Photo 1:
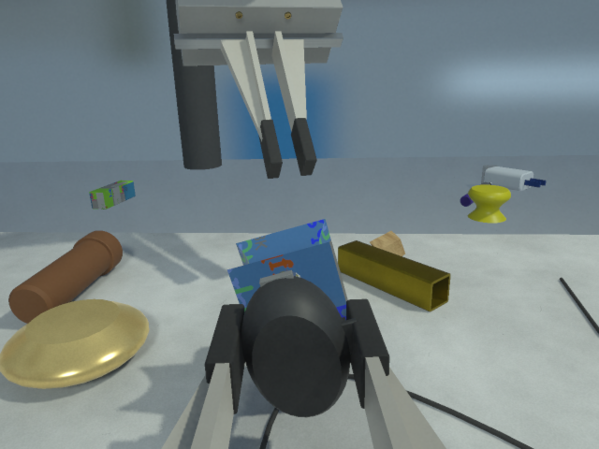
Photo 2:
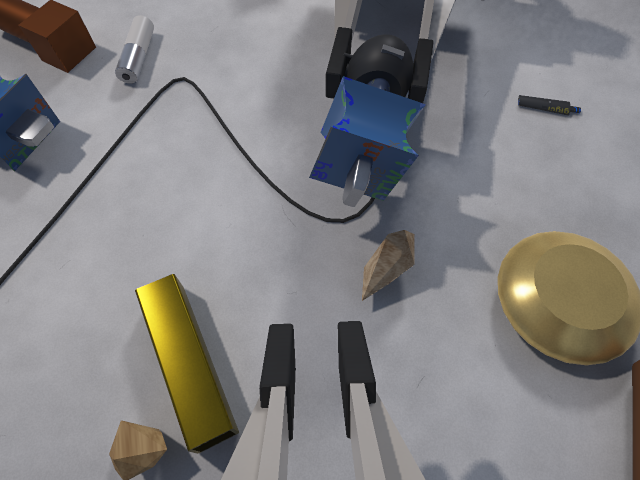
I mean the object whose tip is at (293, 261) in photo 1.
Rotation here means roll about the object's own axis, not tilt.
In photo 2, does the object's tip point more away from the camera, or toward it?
toward

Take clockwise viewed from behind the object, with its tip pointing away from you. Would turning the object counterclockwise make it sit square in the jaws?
no

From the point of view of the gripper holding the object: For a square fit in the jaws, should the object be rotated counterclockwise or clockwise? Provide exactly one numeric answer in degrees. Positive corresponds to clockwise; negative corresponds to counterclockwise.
+14

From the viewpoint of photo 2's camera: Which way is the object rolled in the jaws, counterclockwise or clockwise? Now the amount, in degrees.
14 degrees clockwise

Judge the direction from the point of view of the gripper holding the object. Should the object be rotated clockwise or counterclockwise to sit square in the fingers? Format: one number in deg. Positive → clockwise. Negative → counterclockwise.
+14
